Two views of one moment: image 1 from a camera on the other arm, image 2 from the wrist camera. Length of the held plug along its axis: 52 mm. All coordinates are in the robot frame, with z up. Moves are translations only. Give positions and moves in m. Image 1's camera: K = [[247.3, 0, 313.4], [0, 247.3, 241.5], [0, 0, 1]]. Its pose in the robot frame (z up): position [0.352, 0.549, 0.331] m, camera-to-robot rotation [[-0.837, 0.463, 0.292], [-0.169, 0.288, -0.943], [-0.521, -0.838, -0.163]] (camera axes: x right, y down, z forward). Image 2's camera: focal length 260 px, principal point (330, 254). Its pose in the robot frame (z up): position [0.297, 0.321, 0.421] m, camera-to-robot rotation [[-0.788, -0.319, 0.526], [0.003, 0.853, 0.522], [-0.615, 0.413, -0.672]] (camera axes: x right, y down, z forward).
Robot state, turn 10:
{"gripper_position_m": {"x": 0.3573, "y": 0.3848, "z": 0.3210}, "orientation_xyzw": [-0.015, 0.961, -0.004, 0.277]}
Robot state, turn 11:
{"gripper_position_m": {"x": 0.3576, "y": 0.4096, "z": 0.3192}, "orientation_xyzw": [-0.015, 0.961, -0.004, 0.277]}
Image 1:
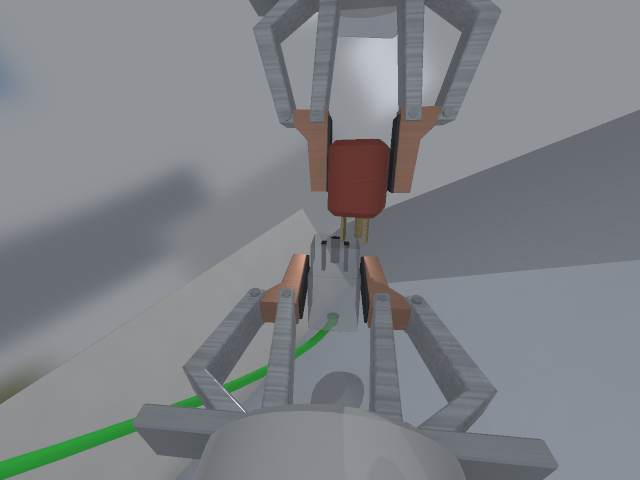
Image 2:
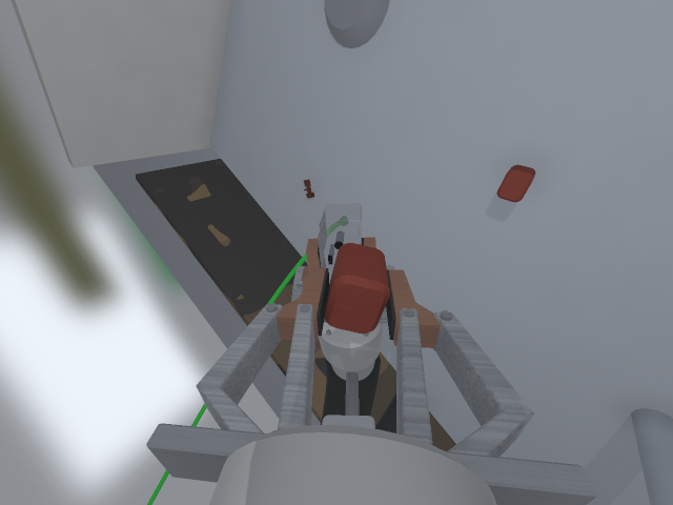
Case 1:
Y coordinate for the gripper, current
0.4096 m

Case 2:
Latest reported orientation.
[-0.015, 0.961, -0.004, 0.277]

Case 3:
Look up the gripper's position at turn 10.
{"x": 0.3573, "y": 0.3848, "z": 0.3210}

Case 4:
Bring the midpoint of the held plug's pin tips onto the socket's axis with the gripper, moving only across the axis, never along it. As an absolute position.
{"x": 0.3675, "y": 0.4099, "z": 0.3254}
